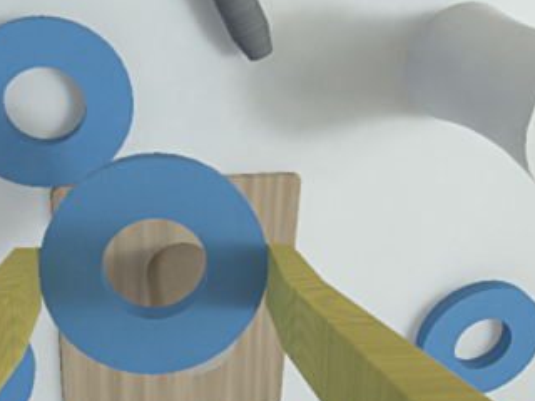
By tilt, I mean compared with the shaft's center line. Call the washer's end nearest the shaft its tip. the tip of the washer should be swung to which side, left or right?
left
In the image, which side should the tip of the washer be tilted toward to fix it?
Left
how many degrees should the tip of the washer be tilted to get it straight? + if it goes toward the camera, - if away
+10°
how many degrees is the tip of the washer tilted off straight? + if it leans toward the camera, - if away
-10°
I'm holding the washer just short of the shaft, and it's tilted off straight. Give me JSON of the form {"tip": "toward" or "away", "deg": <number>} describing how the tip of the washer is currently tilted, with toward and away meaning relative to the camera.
{"tip": "away", "deg": 10}
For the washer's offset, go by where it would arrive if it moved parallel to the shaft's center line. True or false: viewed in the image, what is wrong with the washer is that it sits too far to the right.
False
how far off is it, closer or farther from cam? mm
closer, 35.4 mm
